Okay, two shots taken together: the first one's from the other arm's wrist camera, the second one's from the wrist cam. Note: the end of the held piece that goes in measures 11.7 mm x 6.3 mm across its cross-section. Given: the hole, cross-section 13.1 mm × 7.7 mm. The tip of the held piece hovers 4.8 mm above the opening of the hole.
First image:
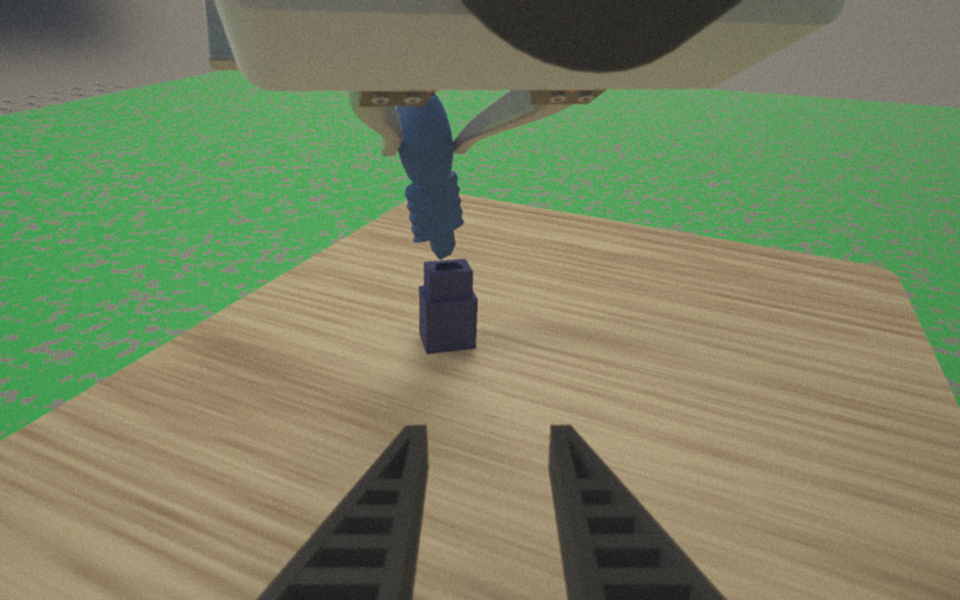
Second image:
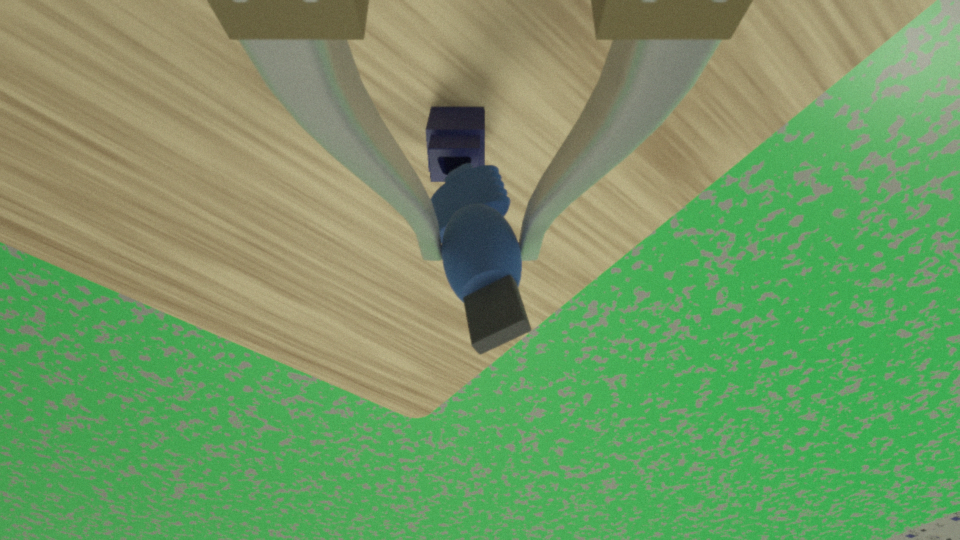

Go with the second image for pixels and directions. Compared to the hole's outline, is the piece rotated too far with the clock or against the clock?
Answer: against

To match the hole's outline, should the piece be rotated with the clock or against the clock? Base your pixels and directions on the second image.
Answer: with

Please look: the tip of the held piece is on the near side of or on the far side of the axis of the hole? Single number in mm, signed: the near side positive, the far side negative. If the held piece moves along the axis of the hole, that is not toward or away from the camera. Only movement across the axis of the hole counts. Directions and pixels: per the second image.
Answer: 0.3

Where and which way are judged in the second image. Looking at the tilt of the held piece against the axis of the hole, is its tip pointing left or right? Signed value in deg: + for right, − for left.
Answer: -9

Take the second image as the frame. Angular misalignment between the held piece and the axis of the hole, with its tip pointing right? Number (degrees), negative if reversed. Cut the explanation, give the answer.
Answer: -9

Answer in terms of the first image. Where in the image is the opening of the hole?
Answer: (448, 266)

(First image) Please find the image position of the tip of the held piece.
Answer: (443, 256)

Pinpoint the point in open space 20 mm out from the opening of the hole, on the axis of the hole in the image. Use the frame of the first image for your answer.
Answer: (448, 223)

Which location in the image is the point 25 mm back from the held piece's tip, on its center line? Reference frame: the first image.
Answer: (434, 202)

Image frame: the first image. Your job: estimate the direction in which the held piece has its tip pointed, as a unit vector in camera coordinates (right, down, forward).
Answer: [0.11, 0.87, 0.49]

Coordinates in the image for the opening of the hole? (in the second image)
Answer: (454, 165)

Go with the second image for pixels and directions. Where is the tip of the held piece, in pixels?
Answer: (459, 171)

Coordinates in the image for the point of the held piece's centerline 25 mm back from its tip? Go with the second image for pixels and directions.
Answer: (468, 207)

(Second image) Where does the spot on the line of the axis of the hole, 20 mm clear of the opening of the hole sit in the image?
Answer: (452, 191)

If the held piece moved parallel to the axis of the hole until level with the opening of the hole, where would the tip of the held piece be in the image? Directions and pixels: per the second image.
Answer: (460, 165)

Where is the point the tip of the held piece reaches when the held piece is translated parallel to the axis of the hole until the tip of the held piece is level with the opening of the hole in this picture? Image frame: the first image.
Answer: (443, 266)
